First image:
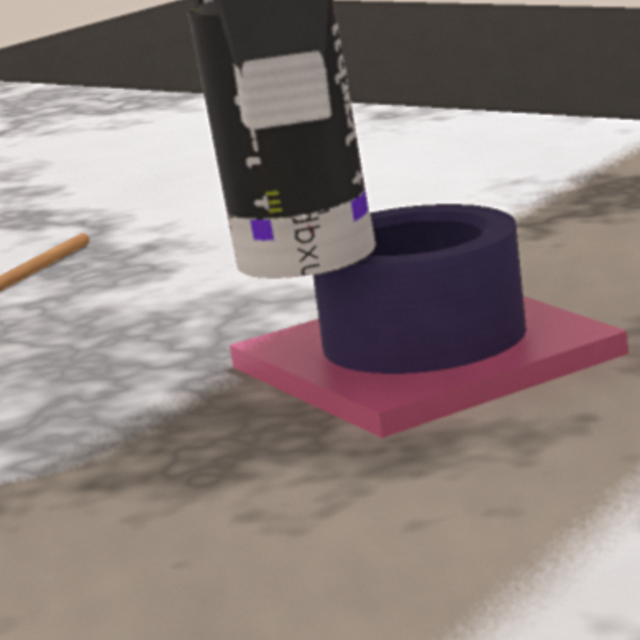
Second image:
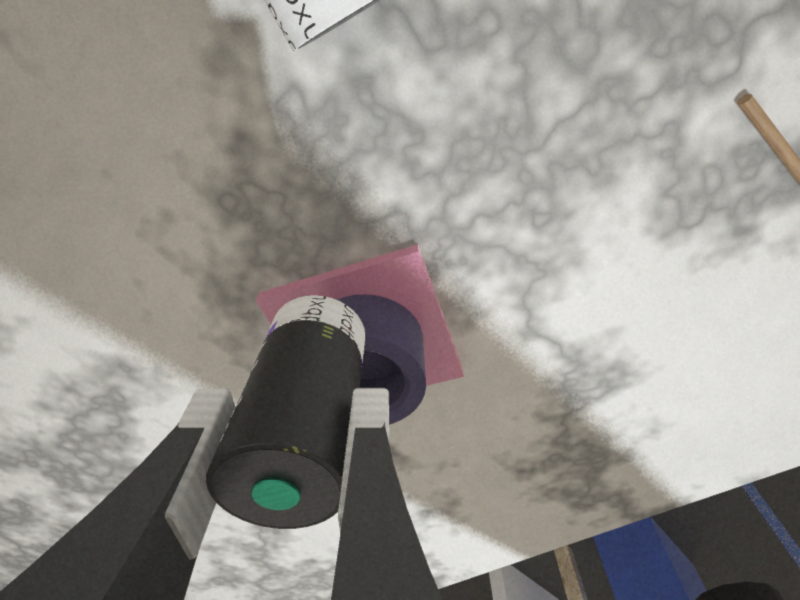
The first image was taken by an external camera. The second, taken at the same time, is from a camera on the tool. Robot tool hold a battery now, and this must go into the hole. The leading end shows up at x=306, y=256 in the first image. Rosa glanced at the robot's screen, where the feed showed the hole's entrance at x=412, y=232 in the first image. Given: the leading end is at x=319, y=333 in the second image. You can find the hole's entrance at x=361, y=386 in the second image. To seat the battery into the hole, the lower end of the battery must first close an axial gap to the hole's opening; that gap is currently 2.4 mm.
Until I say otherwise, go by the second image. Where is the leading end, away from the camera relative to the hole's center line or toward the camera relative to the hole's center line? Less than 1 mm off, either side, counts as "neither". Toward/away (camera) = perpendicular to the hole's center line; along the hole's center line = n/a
toward
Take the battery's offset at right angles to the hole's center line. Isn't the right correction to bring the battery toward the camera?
No
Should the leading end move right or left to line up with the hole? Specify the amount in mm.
right, 19.1 mm
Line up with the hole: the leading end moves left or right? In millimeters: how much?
right, 19.1 mm
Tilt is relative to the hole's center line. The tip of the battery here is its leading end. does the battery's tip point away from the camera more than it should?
yes
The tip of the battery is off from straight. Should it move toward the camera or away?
toward
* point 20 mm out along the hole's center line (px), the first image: x=403, y=153
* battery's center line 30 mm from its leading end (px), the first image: x=284, y=133
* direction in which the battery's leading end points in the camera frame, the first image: [0.13, 0.93, 0.35]
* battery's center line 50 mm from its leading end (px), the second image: x=287, y=451
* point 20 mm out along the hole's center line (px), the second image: x=357, y=427
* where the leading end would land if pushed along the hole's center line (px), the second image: x=320, y=329
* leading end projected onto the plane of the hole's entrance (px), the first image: x=307, y=266
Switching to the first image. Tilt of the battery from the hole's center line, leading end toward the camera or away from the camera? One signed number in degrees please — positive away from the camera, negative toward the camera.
0.4
